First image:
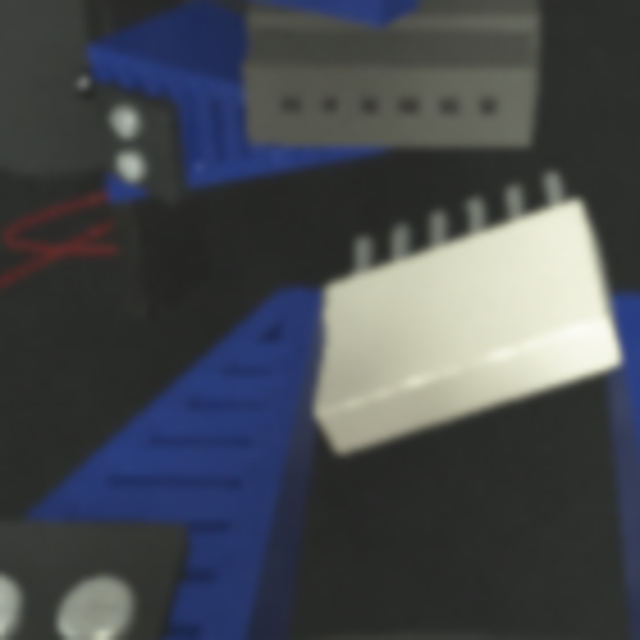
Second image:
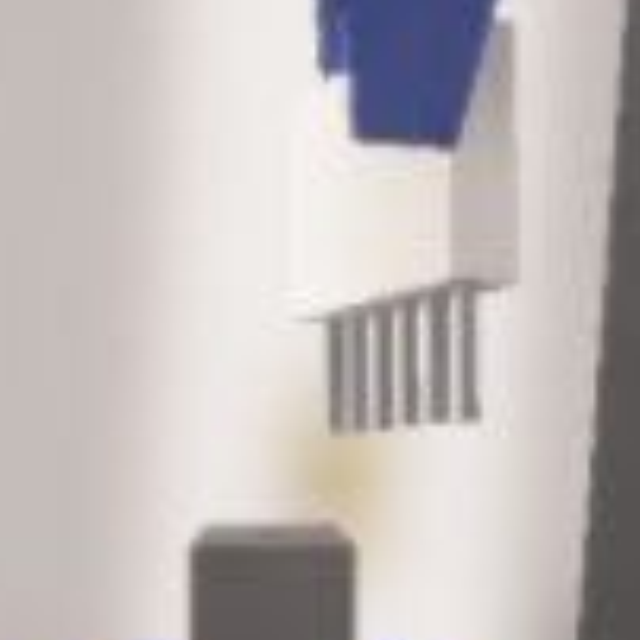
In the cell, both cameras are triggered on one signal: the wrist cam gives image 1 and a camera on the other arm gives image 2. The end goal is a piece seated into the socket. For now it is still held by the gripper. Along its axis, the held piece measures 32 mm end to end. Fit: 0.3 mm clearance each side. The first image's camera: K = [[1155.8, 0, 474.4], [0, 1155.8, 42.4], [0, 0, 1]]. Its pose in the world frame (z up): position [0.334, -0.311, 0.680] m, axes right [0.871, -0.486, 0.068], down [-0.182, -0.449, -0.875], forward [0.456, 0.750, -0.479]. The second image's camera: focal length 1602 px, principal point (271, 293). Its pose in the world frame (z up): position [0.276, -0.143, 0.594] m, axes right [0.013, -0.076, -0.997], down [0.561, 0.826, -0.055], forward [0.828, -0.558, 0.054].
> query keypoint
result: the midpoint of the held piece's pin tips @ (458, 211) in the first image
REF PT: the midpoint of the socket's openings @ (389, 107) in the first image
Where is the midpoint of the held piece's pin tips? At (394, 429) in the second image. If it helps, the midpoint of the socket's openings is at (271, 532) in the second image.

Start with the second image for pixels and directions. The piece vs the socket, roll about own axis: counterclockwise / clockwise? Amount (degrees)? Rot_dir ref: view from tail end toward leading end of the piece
counterclockwise, 22°

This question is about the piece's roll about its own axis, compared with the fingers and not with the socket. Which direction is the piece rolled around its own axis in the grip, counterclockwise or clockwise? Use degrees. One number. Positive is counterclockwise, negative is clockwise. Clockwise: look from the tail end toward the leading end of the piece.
22

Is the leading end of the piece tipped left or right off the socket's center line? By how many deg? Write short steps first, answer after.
Leading end at (394, 429)
20 mm back along its center line: (394, 197)
If it were straight, that would be at (392, 196)
The difference has a component of 2.0 px right
At about 11.6 px/mm, that's 2.0 / 11.6 = 0.2 mm
Its tail end leans asin(0.2 / 20) = 1° that way, so its leading end points left
=> left, 1°

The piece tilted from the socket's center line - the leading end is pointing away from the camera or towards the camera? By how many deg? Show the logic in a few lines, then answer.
If it were straight, the piece would be seen about 91° from end-on
It's seen about 93° from end-on
Its tail end leans 93 - 91 = 2° away from the camera, so its leading end points towards the camera
=> towards, 2°

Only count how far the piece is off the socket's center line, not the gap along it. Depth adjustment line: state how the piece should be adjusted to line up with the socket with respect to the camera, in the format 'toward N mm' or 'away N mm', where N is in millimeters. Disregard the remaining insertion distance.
toward 9.4 mm
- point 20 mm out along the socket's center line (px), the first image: (380, 191)
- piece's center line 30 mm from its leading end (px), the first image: (467, 376)
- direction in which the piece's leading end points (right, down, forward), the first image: [-0.05, -0.44, 0.90]
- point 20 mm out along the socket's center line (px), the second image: (271, 280)
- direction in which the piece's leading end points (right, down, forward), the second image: [-0.01, 0.99, -0.13]
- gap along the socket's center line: 8.3 mm
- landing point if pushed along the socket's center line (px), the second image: (394, 527)
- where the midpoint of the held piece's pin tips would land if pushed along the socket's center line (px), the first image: (457, 176)

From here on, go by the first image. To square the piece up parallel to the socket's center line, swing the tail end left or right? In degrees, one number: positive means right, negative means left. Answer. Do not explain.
-2

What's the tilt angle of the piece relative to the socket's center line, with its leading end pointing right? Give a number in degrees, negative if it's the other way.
-2
